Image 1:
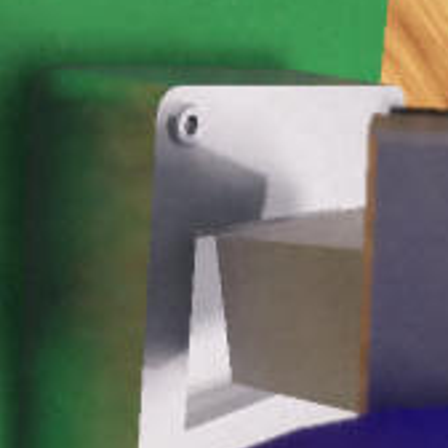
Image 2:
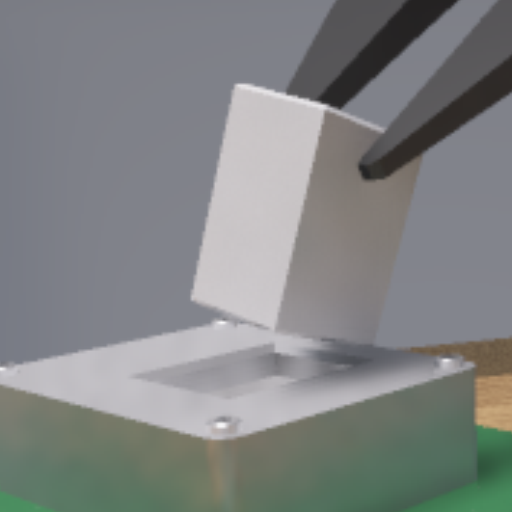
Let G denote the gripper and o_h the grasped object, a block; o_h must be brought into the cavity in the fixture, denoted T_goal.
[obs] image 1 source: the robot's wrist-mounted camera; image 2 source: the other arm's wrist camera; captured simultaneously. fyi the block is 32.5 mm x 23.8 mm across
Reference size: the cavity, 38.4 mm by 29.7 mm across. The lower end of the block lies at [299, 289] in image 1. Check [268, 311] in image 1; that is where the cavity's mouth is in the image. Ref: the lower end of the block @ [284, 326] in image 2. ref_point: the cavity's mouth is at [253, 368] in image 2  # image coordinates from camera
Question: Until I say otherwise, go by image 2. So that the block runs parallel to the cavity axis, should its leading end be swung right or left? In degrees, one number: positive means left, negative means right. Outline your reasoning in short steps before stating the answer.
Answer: Leading end at [284, 326]
30 mm back along its center line: [318, 179]
If it were straight, that would be at [271, 173]
The difference has a component of 46.4 px right
At about 4.95 px/mm, that's 46.4 / 4.95 = 9.4 mm
Its rear end leans asin(9.4 / 30) = 18° that way, so its leading end points left
=> -18
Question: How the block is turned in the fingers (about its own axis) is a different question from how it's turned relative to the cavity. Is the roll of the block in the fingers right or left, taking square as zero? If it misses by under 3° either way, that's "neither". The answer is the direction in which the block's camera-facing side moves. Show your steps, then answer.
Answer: Across its leading end, its midline runs from [247, 311] to [322, 340]
Square in the fingers, that would run from [248, 312] to [322, 340]
So it's rolled about 1° right
=> neither
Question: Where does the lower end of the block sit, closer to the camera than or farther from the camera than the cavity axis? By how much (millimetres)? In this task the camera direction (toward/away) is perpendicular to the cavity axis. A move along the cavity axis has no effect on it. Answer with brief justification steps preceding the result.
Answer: Image 2: leading end at [284, 326], cavity at [253, 368]
Image 1: leading end at [299, 289], cavity at [268, 311]
Let g be the gap along the axis, d the offset away from image 2's camera, and s the offset to the right in image 2
s ≈ 7.4 mm
In image 2 it looks 8.3 mm out along the axis: 0.98 g + 0.21 d = 8.3
In image 1 it looks -4.8 mm across the axis (down is positive): 0.93 d - 0.38 s = -4.8
Solving: g = 8.9 mm, d = -2.1 mm
=> 2.1 mm closer
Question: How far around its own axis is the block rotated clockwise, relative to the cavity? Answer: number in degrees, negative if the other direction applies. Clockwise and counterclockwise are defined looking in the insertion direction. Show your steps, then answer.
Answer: Across its leading end, its midline runs from [247, 311] to [322, 340]
Matched to the cavity, that would run from [250, 312] to [319, 340]
So it's rolled about 5° counterclockwise
=> -5
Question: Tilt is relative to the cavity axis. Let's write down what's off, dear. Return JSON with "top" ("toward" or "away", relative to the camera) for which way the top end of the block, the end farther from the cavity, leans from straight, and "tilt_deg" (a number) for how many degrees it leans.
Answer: {"top": "away", "tilt_deg": 4}
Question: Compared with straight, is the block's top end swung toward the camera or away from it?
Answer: The top end is swung away from the camera.
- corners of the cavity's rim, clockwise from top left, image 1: [203, 241], [335, 216], [321, 368], [191, 418]
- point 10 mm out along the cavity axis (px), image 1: [315, 323]
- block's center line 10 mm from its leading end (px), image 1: [339, 295]
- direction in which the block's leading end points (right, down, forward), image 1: [-0.72, -0.10, 0.68]
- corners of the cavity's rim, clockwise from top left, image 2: [139, 375], [273, 344], [363, 360], [229, 396]
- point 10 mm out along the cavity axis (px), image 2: [248, 320]
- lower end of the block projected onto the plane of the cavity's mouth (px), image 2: [287, 368]
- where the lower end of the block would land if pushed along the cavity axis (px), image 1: [256, 278]
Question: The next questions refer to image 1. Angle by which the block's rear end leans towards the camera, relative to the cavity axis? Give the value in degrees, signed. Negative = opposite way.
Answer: 18
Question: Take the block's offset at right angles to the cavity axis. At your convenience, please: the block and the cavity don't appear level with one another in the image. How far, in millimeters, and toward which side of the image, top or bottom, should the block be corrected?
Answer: Toward the bottom, 4.9 mm
